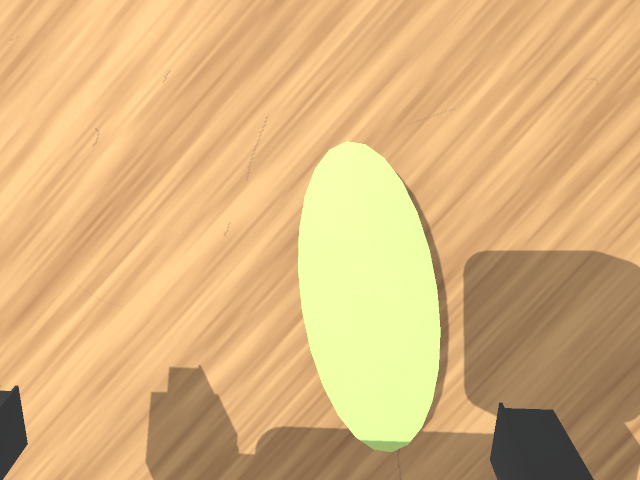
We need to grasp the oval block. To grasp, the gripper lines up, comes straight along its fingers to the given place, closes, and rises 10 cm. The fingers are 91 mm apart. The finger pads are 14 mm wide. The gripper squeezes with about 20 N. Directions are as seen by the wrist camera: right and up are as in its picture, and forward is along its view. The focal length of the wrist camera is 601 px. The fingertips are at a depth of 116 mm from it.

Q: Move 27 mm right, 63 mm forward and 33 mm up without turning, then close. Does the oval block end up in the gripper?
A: Yes.

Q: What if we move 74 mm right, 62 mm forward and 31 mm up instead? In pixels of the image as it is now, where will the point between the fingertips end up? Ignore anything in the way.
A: (530, 253)

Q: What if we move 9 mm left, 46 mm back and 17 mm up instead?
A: (137, 395)

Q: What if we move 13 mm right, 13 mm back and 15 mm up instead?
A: (325, 359)

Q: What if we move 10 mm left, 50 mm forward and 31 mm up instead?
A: (240, 256)
